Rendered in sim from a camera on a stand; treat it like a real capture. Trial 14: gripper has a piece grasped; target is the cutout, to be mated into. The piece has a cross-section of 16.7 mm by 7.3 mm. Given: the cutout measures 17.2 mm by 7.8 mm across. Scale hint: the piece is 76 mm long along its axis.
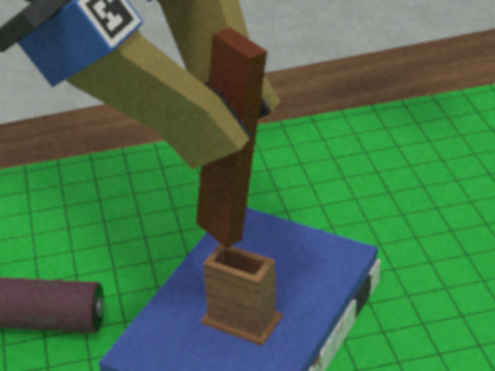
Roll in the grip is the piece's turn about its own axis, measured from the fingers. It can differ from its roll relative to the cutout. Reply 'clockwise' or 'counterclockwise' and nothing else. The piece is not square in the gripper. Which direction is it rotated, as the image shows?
clockwise

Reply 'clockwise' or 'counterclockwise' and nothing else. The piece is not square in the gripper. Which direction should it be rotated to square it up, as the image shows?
counterclockwise

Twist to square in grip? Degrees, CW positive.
-21°

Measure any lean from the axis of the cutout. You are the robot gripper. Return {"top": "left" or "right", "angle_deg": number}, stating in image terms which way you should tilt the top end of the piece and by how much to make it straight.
{"top": "left", "angle_deg": 8}

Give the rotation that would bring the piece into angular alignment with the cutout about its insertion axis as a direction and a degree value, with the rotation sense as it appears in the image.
anticlockwise 20 deg

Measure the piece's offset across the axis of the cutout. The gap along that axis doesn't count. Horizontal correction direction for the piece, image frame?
right

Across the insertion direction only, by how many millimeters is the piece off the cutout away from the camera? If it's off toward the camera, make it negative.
+2 mm

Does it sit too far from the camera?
Yes.
